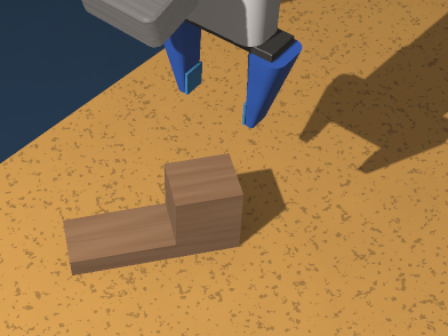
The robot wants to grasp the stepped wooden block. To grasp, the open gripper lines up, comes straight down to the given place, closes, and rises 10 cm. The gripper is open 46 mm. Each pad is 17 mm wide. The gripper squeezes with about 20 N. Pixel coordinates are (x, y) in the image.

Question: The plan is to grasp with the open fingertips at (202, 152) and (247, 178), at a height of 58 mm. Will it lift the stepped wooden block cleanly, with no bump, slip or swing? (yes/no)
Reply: no
